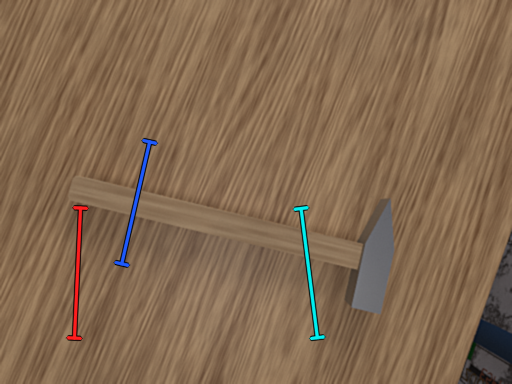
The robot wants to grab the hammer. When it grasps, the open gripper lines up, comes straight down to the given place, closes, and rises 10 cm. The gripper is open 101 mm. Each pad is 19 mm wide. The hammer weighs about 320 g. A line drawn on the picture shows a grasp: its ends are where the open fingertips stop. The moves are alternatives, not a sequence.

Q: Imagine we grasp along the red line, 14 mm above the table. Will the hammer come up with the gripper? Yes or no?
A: No

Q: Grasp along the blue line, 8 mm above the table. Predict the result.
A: It swings in the fingers, since they grip too far from its center of mass.
